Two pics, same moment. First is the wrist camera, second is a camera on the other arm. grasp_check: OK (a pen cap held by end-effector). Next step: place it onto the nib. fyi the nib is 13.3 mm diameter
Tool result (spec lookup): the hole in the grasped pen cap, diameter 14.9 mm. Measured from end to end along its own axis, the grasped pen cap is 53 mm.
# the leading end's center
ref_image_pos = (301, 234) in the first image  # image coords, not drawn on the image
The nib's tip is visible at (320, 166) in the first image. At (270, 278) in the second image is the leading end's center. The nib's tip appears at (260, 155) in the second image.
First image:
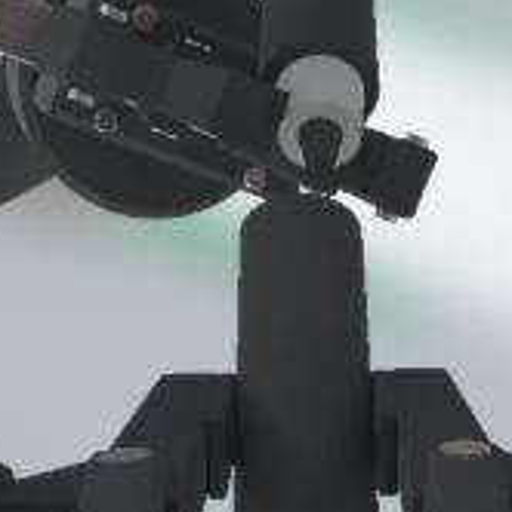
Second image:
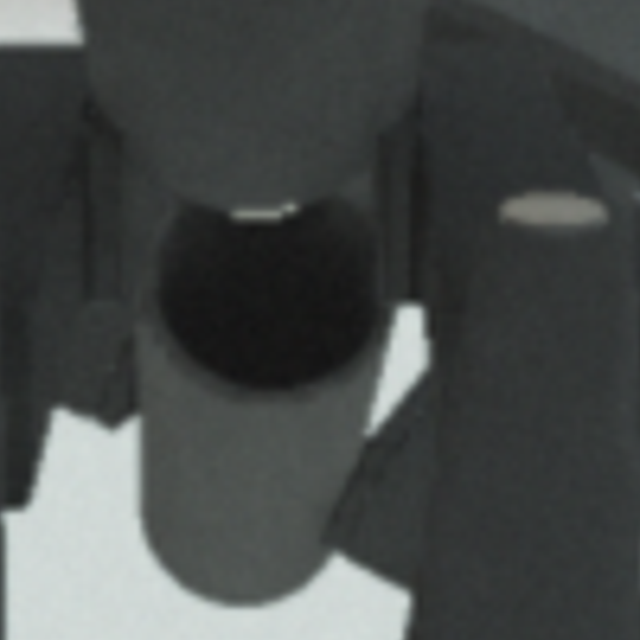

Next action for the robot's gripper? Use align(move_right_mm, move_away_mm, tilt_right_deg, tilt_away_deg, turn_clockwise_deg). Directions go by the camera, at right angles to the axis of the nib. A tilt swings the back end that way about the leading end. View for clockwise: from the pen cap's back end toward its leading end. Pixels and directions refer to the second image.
align(-0.1, 5.2, 4, 5, 0)
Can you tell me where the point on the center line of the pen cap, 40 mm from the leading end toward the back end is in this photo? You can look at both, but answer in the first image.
(305, 475)
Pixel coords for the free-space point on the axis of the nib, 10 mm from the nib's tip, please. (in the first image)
(321, 211)
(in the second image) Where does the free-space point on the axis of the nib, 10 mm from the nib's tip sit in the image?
(263, 202)
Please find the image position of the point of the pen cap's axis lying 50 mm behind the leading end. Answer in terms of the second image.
(244, 493)
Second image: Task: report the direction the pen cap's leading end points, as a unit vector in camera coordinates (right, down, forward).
[0.06, -0.45, -0.89]
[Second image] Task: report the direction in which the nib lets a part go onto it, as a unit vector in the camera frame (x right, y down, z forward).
[0.00, -0.38, -0.93]
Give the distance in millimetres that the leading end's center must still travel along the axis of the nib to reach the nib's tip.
9.7 mm
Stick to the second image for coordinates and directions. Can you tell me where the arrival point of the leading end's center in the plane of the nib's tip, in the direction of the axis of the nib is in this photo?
(268, 236)
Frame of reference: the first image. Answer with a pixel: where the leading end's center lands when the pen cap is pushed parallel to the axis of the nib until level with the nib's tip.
(301, 191)
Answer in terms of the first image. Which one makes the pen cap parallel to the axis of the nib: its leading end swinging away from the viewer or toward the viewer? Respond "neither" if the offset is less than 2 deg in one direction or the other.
Away
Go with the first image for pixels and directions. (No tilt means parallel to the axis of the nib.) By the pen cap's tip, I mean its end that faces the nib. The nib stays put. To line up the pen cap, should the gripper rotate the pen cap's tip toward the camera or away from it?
Rotate the tip 6° away from the camera.
